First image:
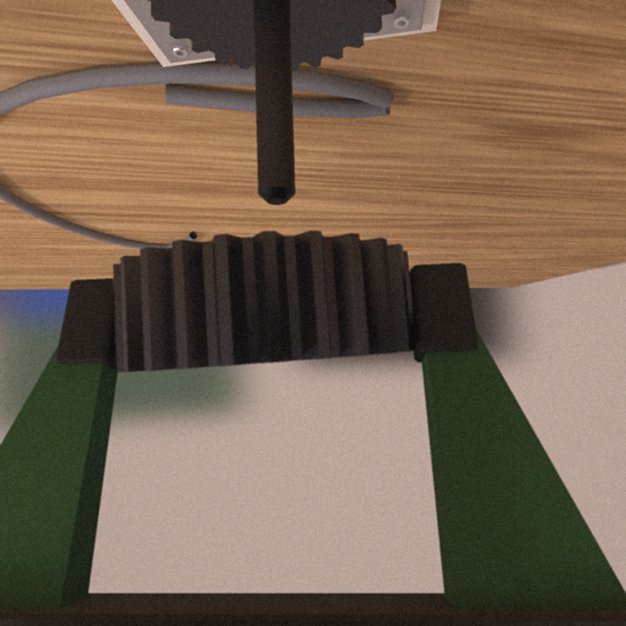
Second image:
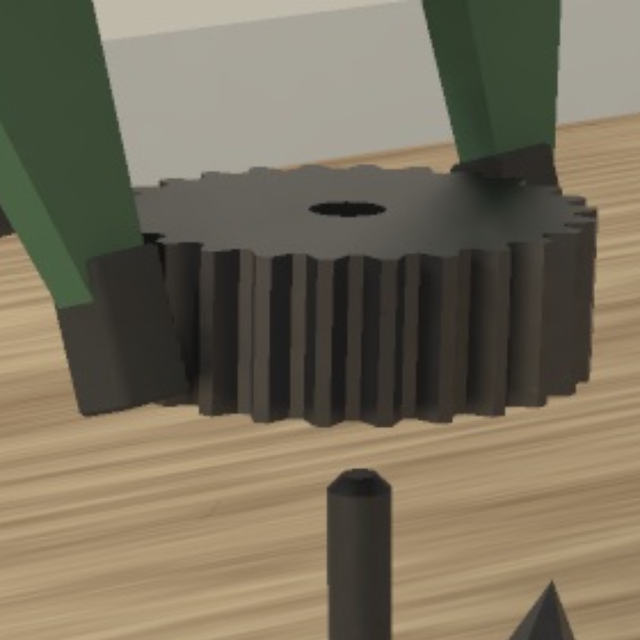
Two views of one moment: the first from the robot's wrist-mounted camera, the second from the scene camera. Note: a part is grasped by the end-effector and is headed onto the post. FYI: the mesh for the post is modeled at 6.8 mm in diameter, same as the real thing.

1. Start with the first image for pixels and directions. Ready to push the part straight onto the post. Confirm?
No. Swing the part's tail end 2.2 deg left, pivoting on its leading end. Shift the part 2.4 mm right and 0.5 mm to the near side. Then guide it straight on.
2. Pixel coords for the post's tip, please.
(276, 201)
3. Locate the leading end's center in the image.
(265, 268)
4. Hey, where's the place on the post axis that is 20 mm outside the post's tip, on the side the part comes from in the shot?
(279, 312)
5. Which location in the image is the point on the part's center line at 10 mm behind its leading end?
(268, 324)
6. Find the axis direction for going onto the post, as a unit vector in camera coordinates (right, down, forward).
[-0.03, -1.00, 0.08]
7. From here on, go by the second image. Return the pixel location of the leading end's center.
(343, 366)
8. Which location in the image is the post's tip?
(359, 473)
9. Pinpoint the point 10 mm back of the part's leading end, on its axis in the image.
(346, 270)
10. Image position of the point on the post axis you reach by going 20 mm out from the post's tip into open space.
(358, 285)
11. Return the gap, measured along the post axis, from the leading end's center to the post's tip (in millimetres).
12.0
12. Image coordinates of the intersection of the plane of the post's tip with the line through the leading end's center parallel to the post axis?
(344, 478)
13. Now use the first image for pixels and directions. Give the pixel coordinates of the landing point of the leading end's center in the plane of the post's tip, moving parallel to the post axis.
(263, 202)
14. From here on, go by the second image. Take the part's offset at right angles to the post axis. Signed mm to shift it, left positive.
-1.5 mm
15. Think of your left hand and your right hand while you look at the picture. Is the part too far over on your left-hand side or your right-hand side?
It's too far over on the left-hand side.
